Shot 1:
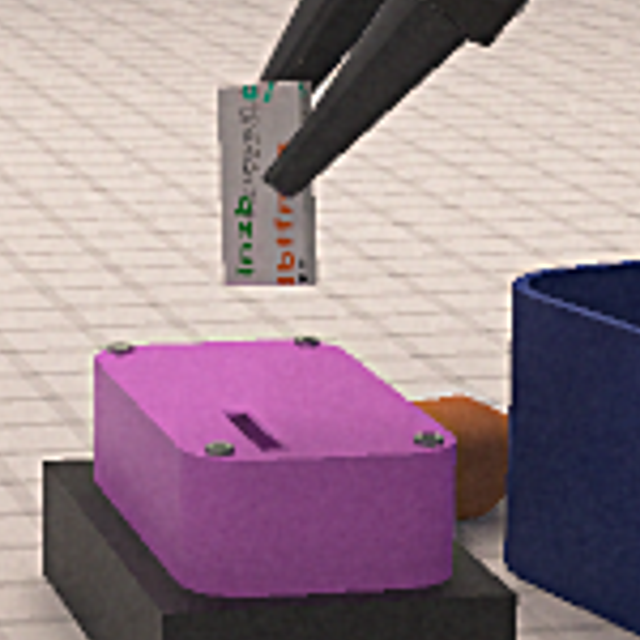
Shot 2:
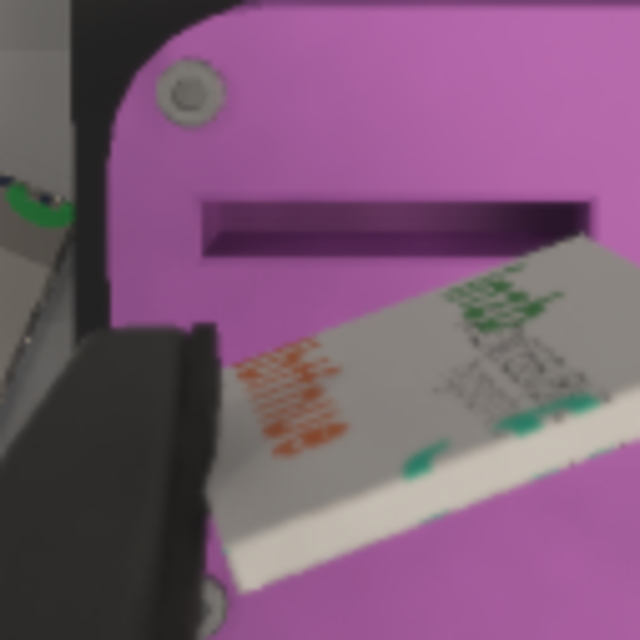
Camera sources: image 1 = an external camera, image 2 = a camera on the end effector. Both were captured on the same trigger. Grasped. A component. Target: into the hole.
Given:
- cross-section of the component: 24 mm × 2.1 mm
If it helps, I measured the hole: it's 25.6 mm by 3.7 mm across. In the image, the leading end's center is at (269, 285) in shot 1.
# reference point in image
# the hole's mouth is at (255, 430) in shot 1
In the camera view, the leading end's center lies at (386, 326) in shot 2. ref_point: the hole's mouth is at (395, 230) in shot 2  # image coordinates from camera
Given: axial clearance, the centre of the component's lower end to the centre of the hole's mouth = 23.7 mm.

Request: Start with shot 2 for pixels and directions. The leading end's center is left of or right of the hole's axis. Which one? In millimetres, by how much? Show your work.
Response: Leading end at (386, 326), hole at (395, 230)
Gap along the axis ≈ 23.7 mm
Pushed straight in, it lands at (395, 260)
Its miss has a component of 0.2 px left
Scale that way ≈ 15.19 px/mm
Offset = 0.2 / 15.19 = 0.0 mm
Answer: 0.0 mm
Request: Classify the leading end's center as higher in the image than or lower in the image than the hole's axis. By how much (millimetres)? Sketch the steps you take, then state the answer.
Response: Leading end at (386, 326), hole at (395, 230)
Gap along the axis ≈ 23.7 mm
Pushed straight in, it lands at (395, 260)
Its miss has a component of 30.5 px down in the image
Scale that way ≈ 15.1 px/mm
Offset = 30.5 / 15.1 = 2.0 mm
Answer: Lower, 2.0 mm
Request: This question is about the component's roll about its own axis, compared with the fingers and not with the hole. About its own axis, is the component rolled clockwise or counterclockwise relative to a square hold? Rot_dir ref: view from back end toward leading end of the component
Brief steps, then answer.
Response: Across its leading end, its midline runs from (179, 404) to (587, 251)
Square in the fingers, that would run from (167, 334) to (597, 320)
So it's rolled about 19° counterclockwise
Answer: Counterclockwise
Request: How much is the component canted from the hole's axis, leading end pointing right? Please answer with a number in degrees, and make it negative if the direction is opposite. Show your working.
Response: Leading end at (386, 326)
30 mm back along its center line: (499, 452)
If it were straight, that would be at (369, 459)
The difference has a component of 129.9 px right
At about 24.04 px/mm, that's 129.9 / 24.04 = 5.4 mm
Its back end leans asin(5.4 / 30) = 10° that way, so its leading end points left
Answer: -10
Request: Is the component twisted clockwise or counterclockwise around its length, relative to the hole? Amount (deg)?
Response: Counterclockwise, 19 degrees
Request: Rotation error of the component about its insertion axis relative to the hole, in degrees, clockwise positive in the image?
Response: -19
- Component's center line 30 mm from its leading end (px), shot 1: (263, 96)
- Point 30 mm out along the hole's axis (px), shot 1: (258, 246)
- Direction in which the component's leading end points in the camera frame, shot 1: [0.04, 1.00, 0.04]
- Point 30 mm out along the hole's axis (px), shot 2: (383, 310)
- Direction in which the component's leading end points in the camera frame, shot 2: [-0.18, -0.04, 0.98]
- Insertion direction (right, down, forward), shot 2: [0.00, -0.05, 1.00]
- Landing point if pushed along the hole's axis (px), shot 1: (267, 430)
